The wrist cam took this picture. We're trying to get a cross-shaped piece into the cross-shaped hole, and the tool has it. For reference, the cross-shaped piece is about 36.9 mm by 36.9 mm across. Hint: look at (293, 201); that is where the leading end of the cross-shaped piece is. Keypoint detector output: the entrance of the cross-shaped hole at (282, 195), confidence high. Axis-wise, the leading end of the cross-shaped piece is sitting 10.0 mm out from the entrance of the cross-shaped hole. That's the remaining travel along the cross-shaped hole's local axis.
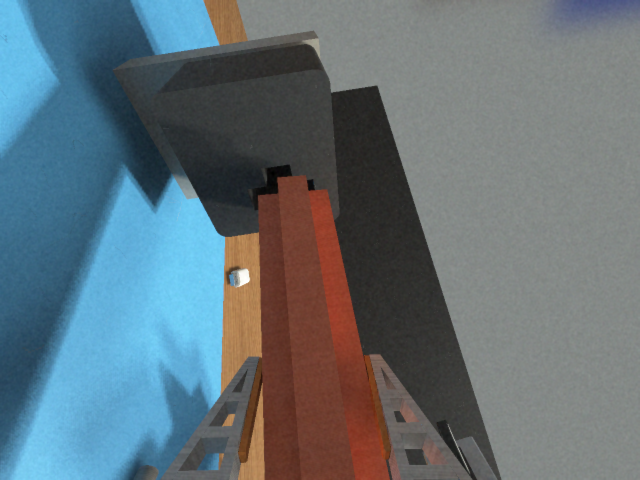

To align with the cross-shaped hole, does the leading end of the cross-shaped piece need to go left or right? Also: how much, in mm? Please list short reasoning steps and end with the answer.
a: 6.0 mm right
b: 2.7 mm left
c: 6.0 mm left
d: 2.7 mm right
Tip at (293, 201), cross-shaped hole at (282, 195)
Gap along the axis ≈ 10.0 mm
Pushed straight in, it lands at (293, 190)
Its miss has a component of 10.4 px right
Scale that way ≈ 1.72 px/mm
Offset = 10.4 / 1.72 = 6.0 mm
Answer: c
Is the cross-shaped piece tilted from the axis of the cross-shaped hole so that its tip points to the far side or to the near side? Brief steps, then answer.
If it were straight, the cross-shaped piece would be seen about 37° from end-on
It's seen about 48° from end-on
Its back end leans 48 - 37 = 11° to the far side, so its tip points to the near side
Answer: near side
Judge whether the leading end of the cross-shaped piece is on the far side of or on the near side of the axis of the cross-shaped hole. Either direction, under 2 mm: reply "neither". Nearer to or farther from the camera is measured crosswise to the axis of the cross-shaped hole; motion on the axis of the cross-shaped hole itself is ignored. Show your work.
Tip at (293, 201), cross-shaped hole at (282, 195)
Gap along the axis ≈ 10.0 mm
Pushed straight in, it lands at (293, 190)
Its miss has a component of 4.2 px to the near side
Scale that way ≈ 1.42 px/mm
Offset = 4.2 / 1.42 = 3.0 mm
Answer: near side
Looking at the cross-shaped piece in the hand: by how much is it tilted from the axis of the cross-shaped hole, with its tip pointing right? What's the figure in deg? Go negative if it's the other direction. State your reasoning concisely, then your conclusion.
Tip at (293, 201)
50 mm back along its center line: (303, 283)
If it were straight, that would be at (299, 272)
The difference has a component of 4.4 px right
At about 2.28 px/mm, that's 4.4 / 2.28 = 1.9 mm
Its back end leans asin(1.9 / 50) = 2° that way, so its tip points left
Answer: -2
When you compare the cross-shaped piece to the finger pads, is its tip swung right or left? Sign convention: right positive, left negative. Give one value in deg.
-7
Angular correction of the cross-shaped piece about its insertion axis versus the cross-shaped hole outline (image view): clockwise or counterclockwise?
counterclockwise
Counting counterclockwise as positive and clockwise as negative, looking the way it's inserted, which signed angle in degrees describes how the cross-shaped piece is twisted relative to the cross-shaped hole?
-6°
